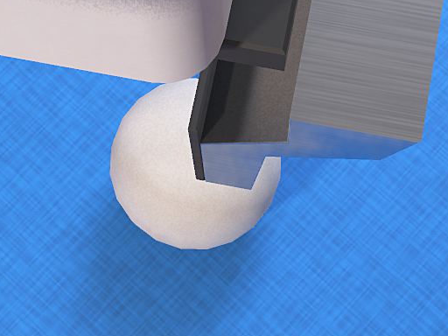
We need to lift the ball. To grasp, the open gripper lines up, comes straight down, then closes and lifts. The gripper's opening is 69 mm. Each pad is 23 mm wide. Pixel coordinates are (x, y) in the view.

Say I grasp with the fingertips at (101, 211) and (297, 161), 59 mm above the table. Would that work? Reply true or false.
false
